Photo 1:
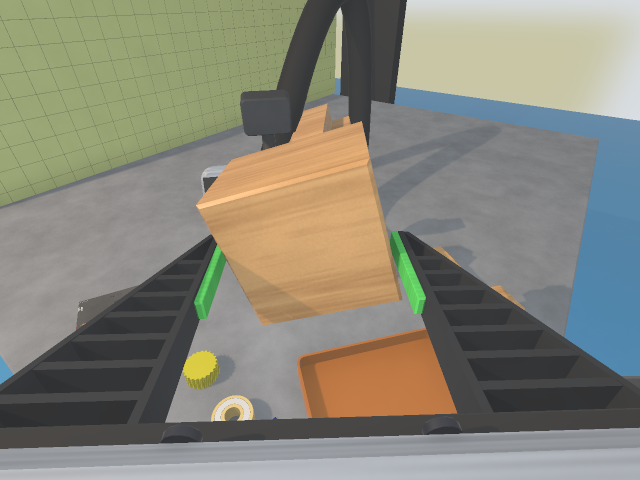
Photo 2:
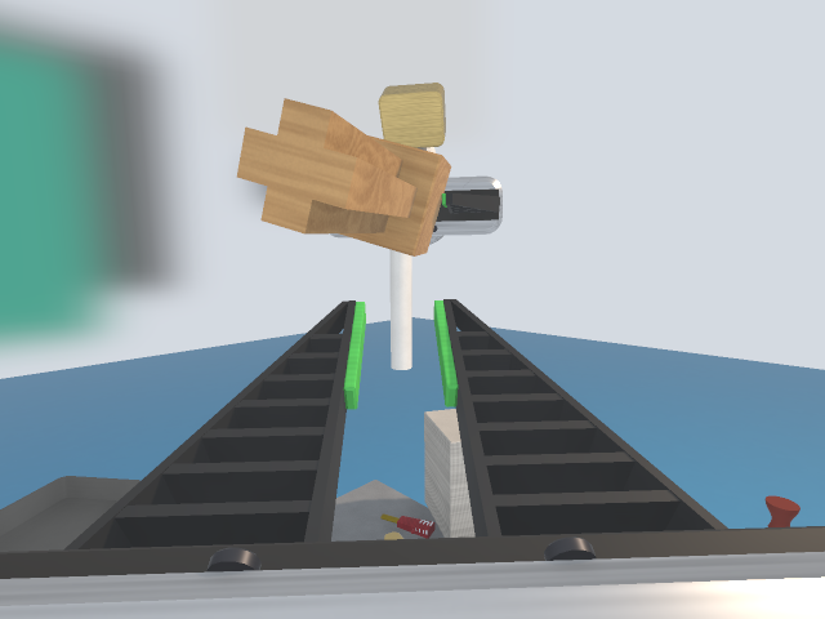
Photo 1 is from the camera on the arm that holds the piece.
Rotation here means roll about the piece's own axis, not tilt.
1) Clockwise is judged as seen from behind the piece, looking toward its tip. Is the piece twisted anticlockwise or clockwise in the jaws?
Anticlockwise

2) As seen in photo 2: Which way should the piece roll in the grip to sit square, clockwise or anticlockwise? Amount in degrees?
Anticlockwise, 17 degrees

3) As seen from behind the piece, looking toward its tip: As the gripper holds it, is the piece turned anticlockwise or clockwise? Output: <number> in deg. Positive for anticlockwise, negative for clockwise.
17

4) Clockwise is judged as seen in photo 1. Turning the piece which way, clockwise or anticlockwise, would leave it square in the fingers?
Clockwise
